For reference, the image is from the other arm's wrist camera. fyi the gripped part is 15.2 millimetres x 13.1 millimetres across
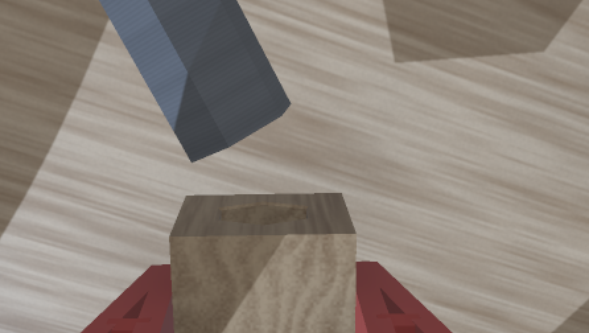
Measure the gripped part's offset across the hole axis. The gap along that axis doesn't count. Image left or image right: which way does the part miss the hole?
Image left
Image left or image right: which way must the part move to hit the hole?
Image right
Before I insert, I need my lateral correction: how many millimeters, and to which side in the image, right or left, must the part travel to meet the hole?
2.7 mm, right
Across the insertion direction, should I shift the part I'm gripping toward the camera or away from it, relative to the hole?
I should shift it away from the camera.
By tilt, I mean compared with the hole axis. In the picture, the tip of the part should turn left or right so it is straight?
left
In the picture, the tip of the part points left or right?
right
